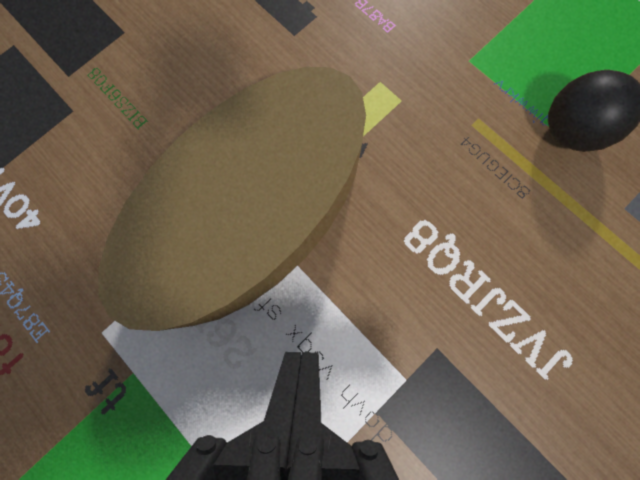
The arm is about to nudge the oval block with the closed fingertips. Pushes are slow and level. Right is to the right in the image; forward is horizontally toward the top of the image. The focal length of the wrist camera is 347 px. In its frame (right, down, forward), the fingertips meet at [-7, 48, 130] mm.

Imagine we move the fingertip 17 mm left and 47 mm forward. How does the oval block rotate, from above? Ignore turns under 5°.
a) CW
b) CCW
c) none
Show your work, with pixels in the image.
The push goes from [301, 369] to [260, 246].
In the image, it goes mostly up.
The center of mass is at [246, 202].
The push's line passes through the center of mass.
Pushing up, through the center of mass, slides it with almost no turn.
Answer: c
